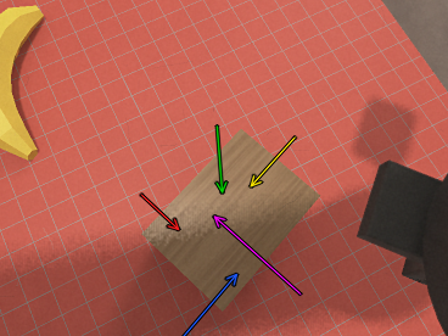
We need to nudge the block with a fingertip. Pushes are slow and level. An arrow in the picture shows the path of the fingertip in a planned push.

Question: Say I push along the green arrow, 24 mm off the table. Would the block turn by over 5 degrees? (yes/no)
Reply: yes
